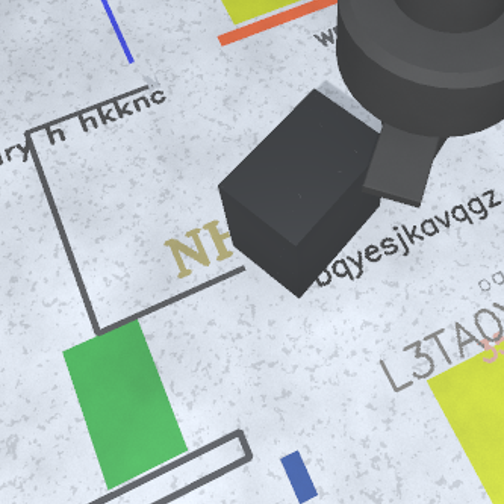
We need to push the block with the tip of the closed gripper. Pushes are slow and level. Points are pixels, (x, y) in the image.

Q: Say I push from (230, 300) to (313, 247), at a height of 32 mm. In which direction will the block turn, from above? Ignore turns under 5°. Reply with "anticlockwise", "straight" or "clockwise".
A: anticlockwise
